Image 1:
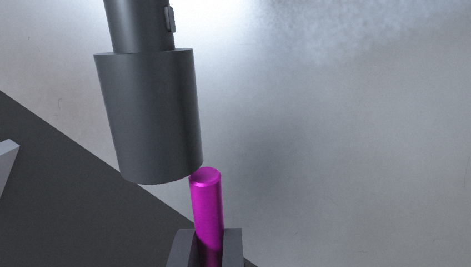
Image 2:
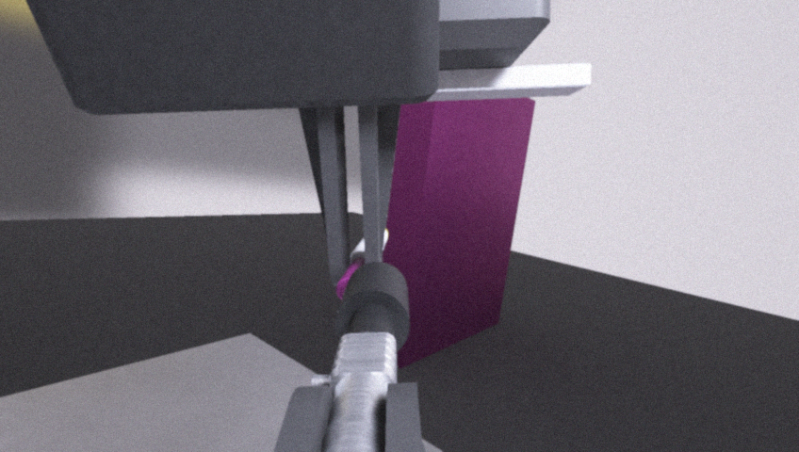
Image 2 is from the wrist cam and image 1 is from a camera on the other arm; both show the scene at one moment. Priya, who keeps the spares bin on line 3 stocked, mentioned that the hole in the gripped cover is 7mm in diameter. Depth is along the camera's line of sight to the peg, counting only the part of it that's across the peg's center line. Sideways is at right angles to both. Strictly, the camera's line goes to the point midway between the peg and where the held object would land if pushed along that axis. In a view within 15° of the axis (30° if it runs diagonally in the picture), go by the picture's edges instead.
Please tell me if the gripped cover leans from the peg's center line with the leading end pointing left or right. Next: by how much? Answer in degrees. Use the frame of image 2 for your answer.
Left, 3°

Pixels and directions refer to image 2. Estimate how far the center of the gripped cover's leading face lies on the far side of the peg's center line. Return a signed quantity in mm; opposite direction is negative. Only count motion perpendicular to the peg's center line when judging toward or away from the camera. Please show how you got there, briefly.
Image 2: leading end at (377, 290), peg at (348, 290)
Image 1: leading end at (163, 164), peg at (204, 174)
Let g be the gap along the axis, d the offset away from image 2's camera, and s the offset to the right in image 2
s ≈ 6.8 mm
In image 2 it looks -3.2 mm out along the axis: 0.28 g + 0.96 d - 0.1 s = -3.2
In image 1 it looks 2.8 mm out along the axis: 0.82 g + 0.48 d + 0.31 s = 2.8
Solving: g = 2.9 mm, d = -3.5 mm
=> -3.5

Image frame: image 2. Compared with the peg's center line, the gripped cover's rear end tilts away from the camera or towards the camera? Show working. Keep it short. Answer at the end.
Leading end at (377, 290)
50 mm back along its center line: (360, 415)
If it were straight, that would be at (352, 381)
The difference has a component of 30.0 px away from the camera
At about 6.87 px/mm, that's 30.0 / 6.87 = 4.4 mm
Its rear end leans asin(4.4 / 50) = 5° that way, so its leading end points towards the camera
=> Away

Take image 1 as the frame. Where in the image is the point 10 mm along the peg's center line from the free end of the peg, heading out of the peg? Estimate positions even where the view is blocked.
(200, 128)

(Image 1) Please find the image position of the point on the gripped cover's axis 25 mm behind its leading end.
(140, 21)

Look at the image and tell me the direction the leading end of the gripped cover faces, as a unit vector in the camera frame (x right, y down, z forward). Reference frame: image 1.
[0.04, 0.93, 0.36]

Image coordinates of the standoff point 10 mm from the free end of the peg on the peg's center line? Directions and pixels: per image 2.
(342, 300)

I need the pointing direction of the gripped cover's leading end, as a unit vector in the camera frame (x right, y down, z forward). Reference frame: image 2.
[0.00, -0.22, 0.98]

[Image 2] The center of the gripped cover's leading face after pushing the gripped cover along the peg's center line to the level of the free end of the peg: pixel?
(377, 288)

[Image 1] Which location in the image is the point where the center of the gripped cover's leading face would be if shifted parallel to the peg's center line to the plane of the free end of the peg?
(165, 176)
